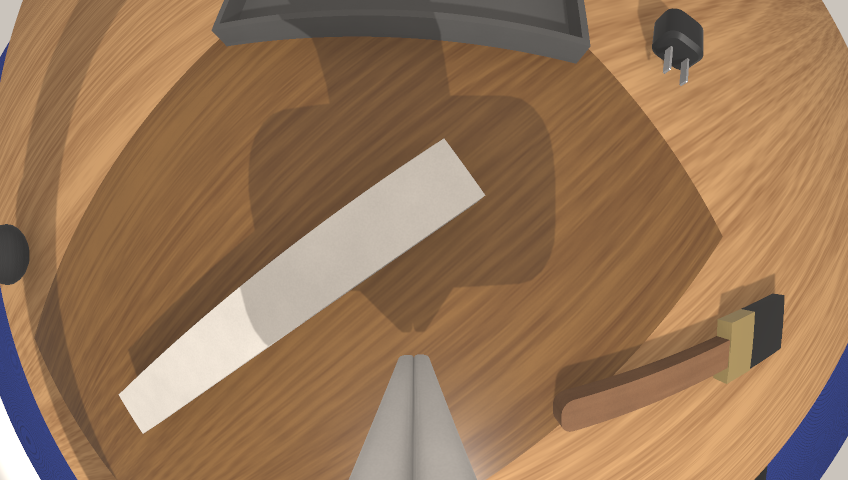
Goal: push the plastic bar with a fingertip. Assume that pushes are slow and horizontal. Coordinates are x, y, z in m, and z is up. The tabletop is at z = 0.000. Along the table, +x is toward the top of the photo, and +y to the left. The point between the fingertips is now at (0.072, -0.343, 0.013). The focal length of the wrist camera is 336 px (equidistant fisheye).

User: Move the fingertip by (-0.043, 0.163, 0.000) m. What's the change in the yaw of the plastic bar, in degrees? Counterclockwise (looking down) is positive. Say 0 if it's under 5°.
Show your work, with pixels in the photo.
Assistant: The push goes from (414, 360) to (139, 397).
In the photo, it goes mostly left.
The center of mass is at (250, 322).
The push's line passes below the center of mass.
Pushing left, below the center of mass, turns it clockwise.
Answer: -8
